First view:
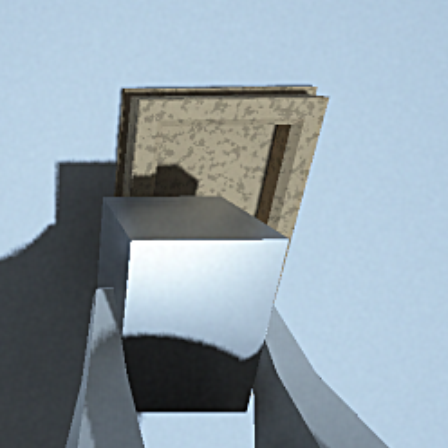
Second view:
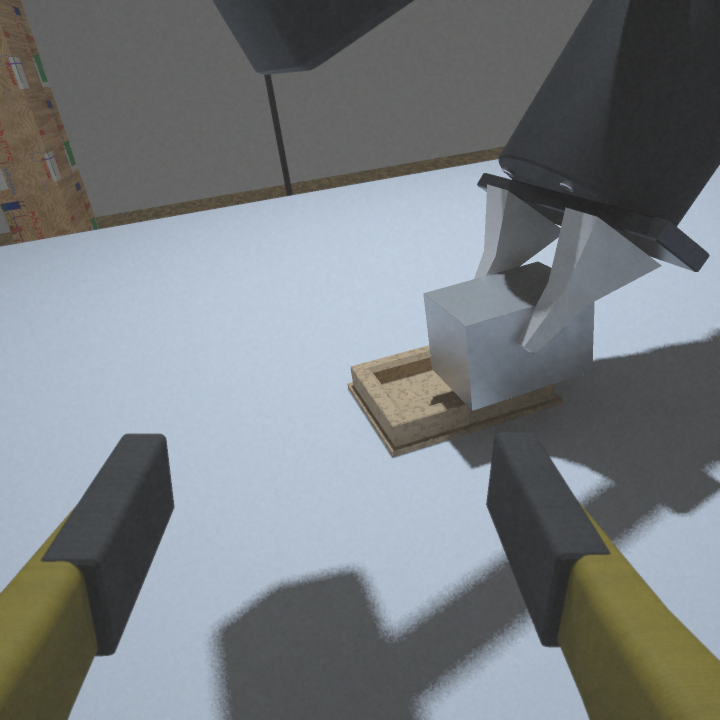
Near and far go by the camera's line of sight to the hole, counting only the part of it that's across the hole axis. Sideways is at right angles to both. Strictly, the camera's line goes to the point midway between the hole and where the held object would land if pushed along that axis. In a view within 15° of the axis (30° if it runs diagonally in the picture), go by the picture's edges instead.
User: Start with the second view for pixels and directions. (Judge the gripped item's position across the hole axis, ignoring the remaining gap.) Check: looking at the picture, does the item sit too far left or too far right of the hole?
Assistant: Too far right
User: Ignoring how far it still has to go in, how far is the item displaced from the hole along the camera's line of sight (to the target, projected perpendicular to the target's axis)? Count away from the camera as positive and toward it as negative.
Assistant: -7 mm
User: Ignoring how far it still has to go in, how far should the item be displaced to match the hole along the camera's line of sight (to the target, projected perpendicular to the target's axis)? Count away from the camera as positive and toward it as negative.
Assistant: +7 mm
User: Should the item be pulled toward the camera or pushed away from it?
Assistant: pushed
